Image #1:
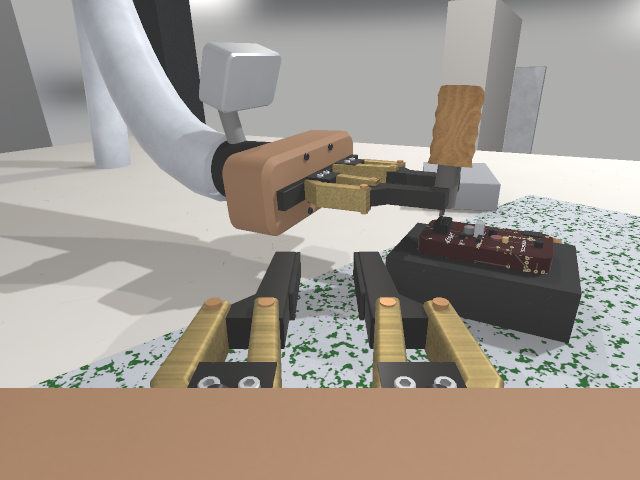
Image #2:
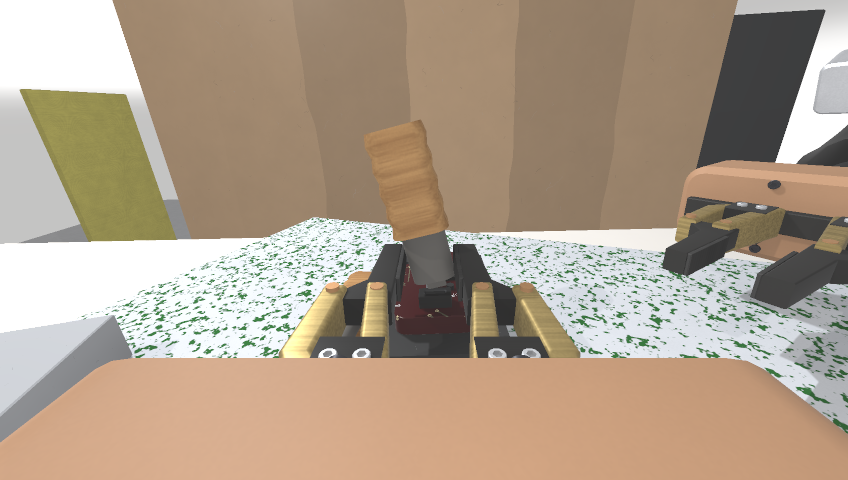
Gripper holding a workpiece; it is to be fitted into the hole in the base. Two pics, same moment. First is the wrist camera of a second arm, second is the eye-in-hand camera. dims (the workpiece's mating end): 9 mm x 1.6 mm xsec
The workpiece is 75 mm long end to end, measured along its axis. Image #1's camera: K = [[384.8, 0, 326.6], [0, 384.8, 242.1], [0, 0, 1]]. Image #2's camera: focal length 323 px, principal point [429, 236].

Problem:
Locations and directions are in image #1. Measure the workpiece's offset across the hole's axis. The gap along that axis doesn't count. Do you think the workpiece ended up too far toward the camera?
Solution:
Yes
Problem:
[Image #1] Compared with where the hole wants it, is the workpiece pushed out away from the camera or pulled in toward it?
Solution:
Pulled in
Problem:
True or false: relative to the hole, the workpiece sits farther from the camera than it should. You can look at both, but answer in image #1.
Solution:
False
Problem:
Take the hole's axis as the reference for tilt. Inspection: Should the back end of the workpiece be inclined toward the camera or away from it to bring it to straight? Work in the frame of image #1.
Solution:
The back end should be inclined 11° toward the camera.
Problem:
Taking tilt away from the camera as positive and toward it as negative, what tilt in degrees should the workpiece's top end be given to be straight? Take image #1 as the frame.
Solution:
-11°
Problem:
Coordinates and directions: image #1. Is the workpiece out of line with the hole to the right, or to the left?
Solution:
left
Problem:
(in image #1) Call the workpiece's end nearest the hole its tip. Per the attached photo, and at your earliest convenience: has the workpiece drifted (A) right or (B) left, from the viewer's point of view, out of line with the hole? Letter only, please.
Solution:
B
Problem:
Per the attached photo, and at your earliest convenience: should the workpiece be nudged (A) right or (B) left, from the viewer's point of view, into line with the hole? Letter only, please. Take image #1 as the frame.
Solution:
A
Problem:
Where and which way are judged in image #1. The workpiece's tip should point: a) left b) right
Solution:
b
